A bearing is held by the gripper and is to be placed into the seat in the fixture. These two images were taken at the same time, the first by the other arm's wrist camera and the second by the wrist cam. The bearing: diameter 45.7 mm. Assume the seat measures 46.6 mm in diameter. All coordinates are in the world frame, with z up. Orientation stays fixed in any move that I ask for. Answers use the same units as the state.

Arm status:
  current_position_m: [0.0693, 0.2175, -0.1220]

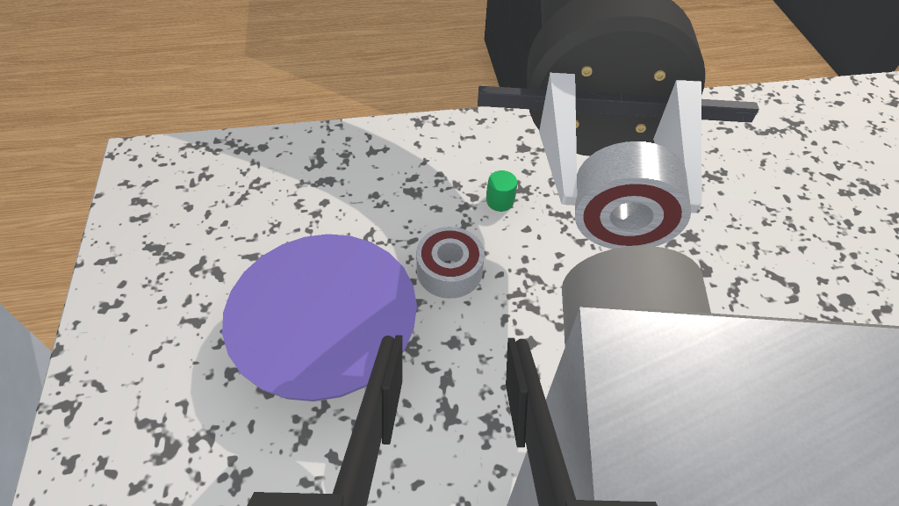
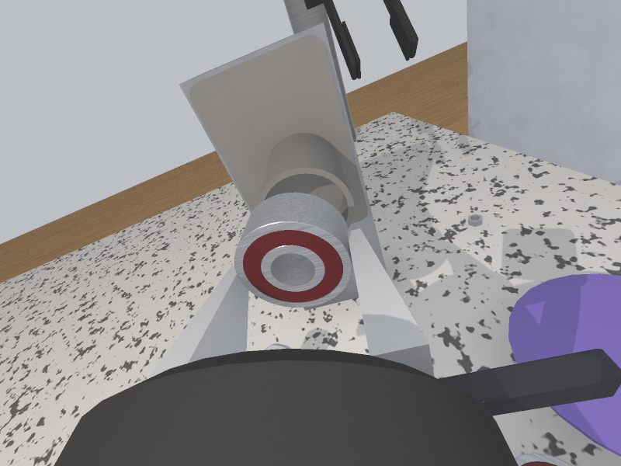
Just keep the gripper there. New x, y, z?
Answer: [0.0693, 0.2175, -0.1220]
